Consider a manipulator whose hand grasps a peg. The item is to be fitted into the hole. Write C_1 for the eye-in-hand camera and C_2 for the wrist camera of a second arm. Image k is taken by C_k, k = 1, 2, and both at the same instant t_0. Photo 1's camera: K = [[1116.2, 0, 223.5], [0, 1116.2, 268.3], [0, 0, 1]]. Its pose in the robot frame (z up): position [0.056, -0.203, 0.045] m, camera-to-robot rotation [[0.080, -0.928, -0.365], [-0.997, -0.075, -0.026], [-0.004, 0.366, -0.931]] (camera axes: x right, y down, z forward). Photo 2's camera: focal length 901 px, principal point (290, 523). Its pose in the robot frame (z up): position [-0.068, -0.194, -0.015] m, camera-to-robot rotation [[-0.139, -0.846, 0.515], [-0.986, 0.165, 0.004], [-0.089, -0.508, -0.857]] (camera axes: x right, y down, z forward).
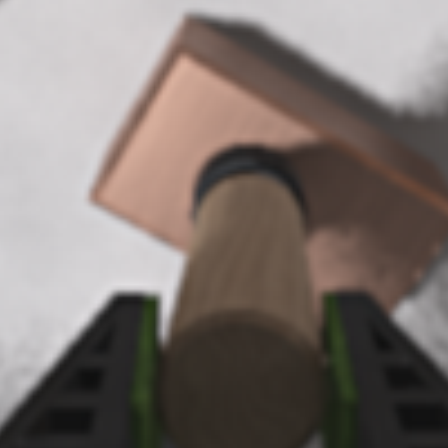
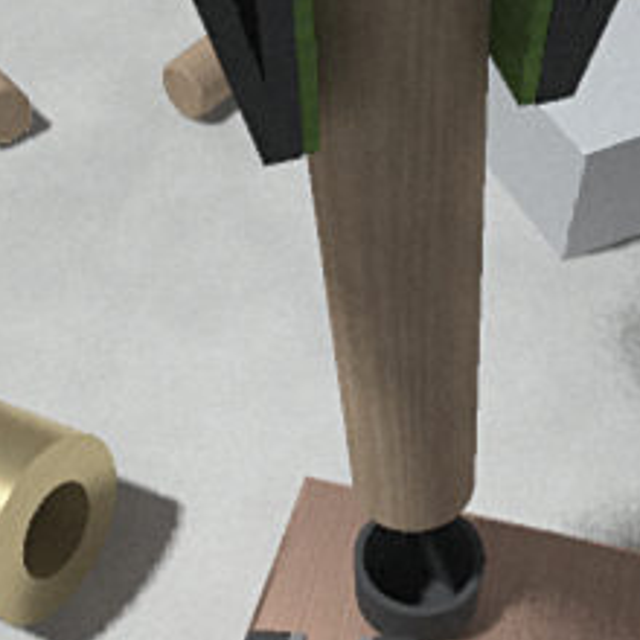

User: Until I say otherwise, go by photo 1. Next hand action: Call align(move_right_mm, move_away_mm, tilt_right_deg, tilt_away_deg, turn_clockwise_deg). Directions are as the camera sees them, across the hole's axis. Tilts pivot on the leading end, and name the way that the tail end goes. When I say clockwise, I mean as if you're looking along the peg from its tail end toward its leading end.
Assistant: align(0.0, 3.3, 1, 7, 0)
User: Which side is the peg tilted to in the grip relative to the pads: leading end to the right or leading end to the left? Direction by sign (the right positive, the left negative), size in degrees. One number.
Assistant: 2
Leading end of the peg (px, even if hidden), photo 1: (249, 225)
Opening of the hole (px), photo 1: (248, 216)
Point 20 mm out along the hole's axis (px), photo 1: (251, 257)
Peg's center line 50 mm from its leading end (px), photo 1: (243, 321)
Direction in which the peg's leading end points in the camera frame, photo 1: [0.03, -0.26, 0.97]
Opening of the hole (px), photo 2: (418, 555)
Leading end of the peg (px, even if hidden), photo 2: (413, 486)
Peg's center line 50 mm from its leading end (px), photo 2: (395, 155)
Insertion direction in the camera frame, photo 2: [0.09, 0.51, 0.86]
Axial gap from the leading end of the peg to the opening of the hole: 14.5 mm
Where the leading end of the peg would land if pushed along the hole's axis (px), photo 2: (411, 537)
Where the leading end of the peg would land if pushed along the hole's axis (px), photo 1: (247, 197)
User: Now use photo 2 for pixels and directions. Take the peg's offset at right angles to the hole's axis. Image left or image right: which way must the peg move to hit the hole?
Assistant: Image right
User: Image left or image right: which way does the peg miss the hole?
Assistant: Image left
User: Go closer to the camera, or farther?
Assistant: Closer.
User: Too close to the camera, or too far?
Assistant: Too far.
